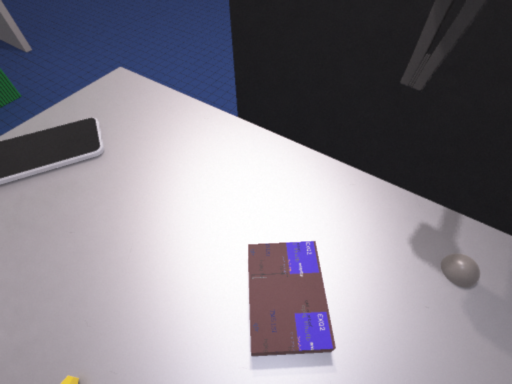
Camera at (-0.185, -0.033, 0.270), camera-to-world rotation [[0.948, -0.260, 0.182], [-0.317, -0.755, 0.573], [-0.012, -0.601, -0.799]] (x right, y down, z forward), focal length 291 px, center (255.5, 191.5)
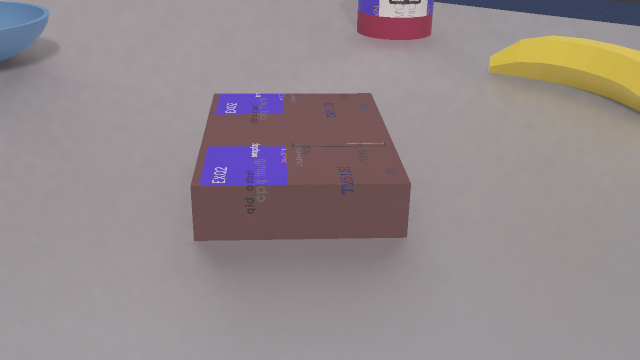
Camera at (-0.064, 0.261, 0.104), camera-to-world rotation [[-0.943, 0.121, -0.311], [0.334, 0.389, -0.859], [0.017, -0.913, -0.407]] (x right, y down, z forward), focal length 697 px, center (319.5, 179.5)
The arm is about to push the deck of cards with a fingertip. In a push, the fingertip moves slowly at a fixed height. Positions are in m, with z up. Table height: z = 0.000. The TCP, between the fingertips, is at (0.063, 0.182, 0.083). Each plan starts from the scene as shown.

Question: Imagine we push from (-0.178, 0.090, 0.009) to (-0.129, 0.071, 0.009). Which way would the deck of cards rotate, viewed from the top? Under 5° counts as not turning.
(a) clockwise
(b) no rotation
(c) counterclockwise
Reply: a

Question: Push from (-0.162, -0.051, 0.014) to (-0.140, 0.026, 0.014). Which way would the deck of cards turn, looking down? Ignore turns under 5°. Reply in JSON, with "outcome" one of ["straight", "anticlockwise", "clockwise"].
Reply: {"outcome": "straight"}

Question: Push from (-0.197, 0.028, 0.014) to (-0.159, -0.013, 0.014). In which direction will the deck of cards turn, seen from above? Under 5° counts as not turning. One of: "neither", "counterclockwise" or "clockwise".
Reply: counterclockwise

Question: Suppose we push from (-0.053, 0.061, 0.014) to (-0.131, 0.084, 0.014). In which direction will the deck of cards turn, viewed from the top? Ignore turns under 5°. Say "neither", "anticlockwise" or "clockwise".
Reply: anticlockwise

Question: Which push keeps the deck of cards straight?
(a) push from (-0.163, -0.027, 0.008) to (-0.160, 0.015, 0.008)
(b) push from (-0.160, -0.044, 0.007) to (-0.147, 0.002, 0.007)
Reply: (b)
